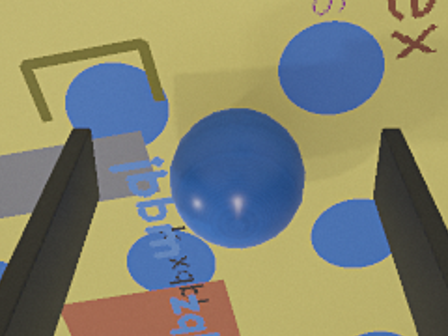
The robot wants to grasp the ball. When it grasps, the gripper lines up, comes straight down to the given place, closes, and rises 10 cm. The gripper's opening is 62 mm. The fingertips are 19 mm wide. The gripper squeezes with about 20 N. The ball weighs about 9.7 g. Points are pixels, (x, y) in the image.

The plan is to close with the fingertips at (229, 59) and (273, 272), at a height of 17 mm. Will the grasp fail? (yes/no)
no
